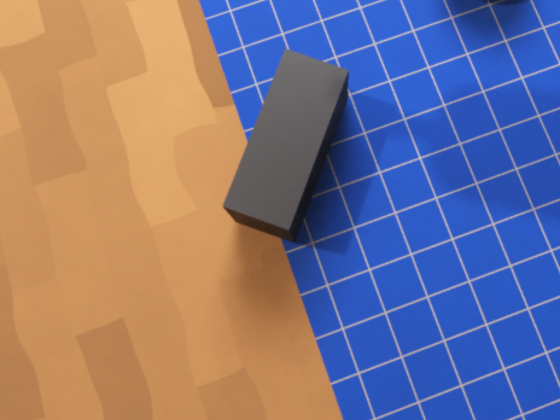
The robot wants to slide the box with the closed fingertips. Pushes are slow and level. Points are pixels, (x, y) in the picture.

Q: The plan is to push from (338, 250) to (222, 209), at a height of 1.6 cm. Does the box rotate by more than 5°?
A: Yes.
